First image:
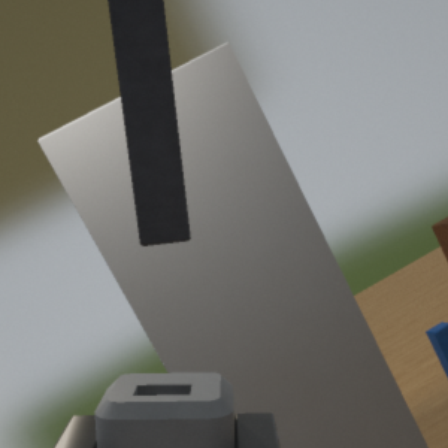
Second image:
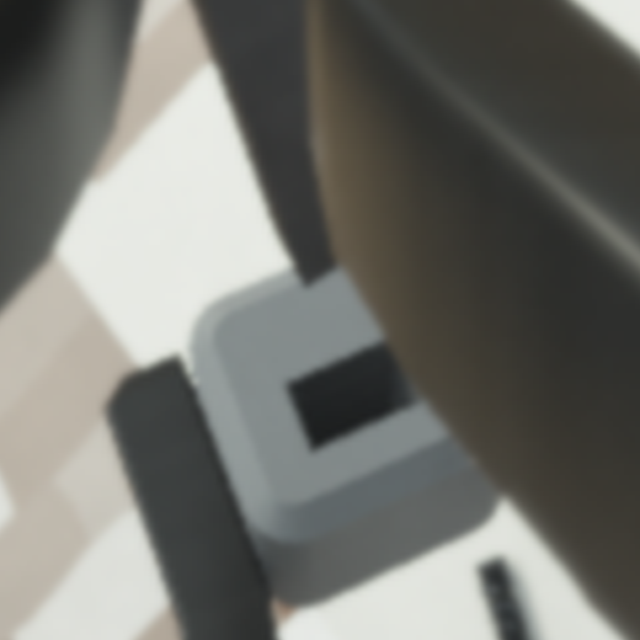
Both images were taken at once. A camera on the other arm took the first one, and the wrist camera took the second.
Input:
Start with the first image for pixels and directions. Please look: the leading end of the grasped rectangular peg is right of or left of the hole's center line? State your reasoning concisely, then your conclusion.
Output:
Tip at x=165, y=242, hole at x=163, y=389
Gap along the axis ≈ 22.1 mm
Pushed straight in, it lands at x=170, y=382
Its miss has a component of 8.1 px right
Scale that way ≈ 6.43 px/mm
Offset = 8.1 / 6.43 = 1.3 mm
Answer: right
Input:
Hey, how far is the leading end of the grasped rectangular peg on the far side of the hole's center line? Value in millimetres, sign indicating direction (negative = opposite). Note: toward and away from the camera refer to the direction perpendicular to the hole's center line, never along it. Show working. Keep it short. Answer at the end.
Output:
The first image: tip at x=165, y=242, hole at x=163, y=389
The second image: tip at x=340, y=233, hole at x=353, y=392
Let g be the gap along the axis, d the offset away from the first image's camera, and s the offset to the right in the first image
s ≈ 1.3 mm
In the first image it looks 22.0 mm out along the axis: 0.95 g + 0.31 d = 22.0
In the second image it looks 9.6 mm out along the axis: 0.28 g + 0.86 d + 0.43 s = 9.6
Solving: g = 22.1 mm, d = 3.3 mm
Answer: +3.3
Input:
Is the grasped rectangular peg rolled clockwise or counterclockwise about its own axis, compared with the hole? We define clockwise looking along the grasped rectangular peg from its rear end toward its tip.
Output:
counterclockwise
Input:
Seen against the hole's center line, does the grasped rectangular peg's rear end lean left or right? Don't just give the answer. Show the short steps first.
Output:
Tip at x=165, y=242
30 mm back along its center line: x=139, y=29
If it were straight, that would be at x=157, y=28
The difference has a component of 18.0 px left
At about 7.15 px/mm, that's 18.0 / 7.15 = 2.5 mm
Its rear end leans asin(2.5 / 30) = 5° that way, so its tip points right
Answer: left
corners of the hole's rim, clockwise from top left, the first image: x=137, y=385, x=191, y=384, x=190, y=394, x=132, y=395
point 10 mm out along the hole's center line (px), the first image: x=160, y=326
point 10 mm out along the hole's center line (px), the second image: x=351, y=348
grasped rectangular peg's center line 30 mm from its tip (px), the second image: x=289, y=58
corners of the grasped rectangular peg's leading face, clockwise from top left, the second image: x=274, y=236, x=374, y=176, x=406, y=229, x=305, y=291
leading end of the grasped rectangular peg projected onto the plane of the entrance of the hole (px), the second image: x=345, y=341
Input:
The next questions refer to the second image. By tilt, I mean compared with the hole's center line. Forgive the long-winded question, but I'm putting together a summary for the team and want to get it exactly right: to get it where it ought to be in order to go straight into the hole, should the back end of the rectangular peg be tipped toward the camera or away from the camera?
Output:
Away
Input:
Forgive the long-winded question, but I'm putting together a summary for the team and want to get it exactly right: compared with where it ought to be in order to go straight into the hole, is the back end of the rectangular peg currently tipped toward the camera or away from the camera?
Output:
Toward
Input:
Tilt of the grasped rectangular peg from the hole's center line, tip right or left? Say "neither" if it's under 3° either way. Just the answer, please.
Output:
right
